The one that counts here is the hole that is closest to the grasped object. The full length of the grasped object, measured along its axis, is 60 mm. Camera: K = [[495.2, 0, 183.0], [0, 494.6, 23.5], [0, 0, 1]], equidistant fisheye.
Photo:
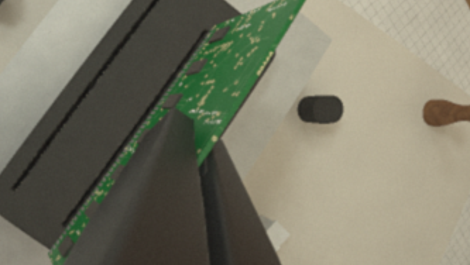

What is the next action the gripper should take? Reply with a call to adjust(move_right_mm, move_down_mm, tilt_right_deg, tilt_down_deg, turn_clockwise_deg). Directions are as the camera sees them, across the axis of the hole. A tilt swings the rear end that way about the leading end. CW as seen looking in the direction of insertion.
adjust(4.7, -1.0, -7, 3, -1)
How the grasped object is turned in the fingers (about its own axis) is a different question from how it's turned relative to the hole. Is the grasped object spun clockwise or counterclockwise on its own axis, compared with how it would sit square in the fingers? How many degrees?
clockwise, 4°
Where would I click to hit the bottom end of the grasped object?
(136, 137)
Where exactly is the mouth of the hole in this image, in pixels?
(136, 127)
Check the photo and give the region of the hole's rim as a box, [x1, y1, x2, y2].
[64, 33, 205, 223]
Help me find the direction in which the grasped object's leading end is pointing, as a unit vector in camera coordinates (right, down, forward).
[-0.37, 0.18, 0.91]
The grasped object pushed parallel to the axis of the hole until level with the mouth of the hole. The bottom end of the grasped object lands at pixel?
(124, 130)
